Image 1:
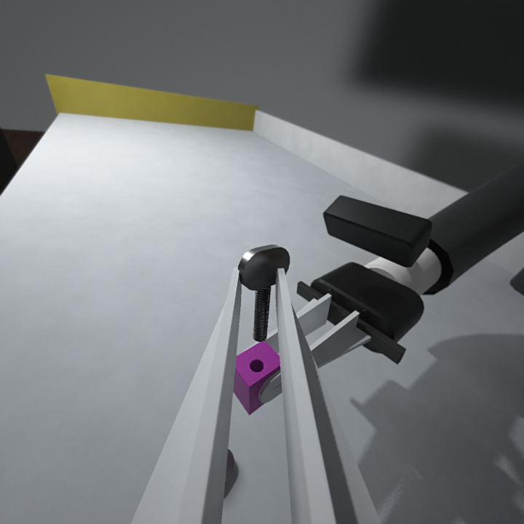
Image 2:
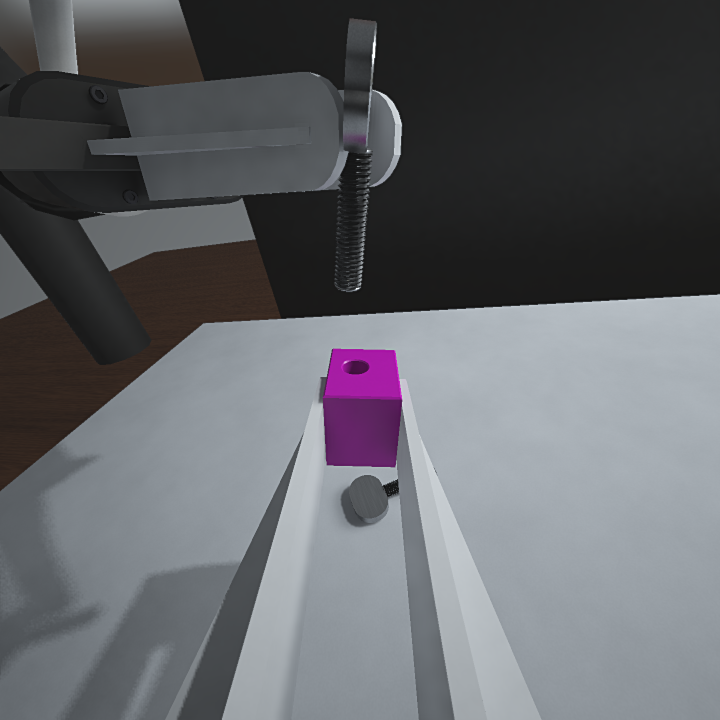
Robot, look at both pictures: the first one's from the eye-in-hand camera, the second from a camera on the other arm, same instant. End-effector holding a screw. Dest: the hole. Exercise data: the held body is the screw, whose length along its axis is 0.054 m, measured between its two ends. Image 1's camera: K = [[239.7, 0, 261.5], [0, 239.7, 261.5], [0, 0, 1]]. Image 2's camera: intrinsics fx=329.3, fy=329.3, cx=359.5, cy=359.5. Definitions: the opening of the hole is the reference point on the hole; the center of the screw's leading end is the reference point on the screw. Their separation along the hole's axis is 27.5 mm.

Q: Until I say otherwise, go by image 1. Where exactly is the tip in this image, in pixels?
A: [259, 337]
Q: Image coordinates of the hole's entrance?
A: [257, 365]
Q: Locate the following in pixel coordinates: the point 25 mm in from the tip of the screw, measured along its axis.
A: [262, 299]
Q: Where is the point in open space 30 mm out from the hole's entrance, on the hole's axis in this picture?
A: [257, 331]
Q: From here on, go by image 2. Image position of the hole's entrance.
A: [355, 366]
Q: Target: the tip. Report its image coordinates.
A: [347, 285]
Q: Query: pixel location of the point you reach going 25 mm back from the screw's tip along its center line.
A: [353, 190]
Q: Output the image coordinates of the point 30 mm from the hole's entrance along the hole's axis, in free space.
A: [356, 277]
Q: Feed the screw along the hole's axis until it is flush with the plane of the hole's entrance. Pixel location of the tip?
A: [348, 365]
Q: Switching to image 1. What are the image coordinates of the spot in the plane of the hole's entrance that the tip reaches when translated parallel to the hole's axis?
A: [258, 368]
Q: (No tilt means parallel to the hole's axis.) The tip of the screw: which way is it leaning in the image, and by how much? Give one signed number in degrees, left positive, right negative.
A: 2°
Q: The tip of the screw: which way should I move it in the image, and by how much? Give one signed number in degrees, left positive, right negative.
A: -2°
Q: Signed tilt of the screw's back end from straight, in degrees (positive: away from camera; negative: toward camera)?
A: +7°
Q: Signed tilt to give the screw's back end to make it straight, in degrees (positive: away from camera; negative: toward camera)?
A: -7°
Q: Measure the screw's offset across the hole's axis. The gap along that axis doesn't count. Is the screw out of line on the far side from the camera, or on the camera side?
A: On the camera side, 2.2 mm.
